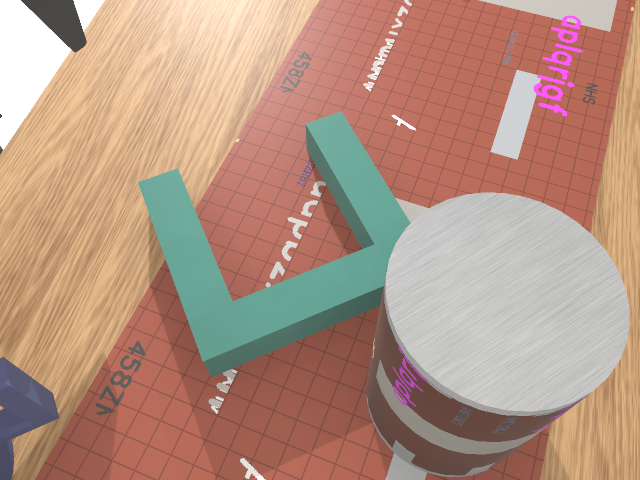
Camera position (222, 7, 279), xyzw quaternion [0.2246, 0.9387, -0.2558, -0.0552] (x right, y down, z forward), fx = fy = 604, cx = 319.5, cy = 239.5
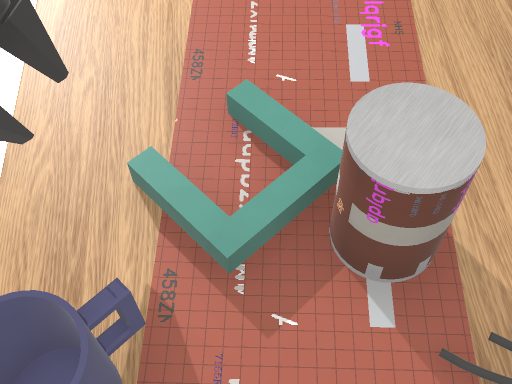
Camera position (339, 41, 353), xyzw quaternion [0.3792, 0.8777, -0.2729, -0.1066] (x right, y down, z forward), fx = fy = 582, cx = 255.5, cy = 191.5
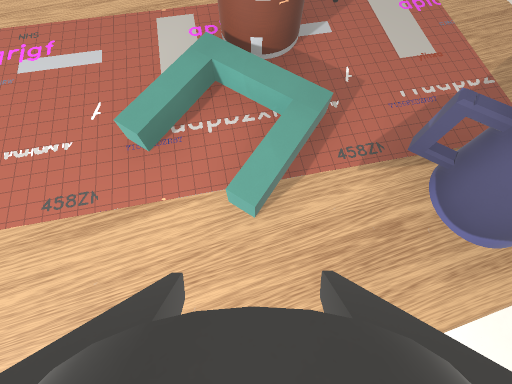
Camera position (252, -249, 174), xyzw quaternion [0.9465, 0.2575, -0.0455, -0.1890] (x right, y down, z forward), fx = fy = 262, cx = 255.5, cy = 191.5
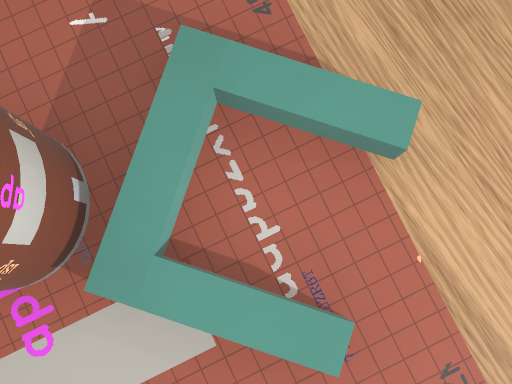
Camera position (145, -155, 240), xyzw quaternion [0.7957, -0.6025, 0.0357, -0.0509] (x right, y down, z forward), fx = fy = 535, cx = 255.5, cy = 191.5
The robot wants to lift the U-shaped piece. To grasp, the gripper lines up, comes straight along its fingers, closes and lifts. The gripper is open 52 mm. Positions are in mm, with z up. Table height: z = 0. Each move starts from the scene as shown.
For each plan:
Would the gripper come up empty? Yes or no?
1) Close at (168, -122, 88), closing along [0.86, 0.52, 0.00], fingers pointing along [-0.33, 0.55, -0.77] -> Yes
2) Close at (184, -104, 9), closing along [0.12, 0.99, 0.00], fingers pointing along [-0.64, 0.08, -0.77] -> No
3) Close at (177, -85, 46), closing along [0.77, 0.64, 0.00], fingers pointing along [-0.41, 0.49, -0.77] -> Yes
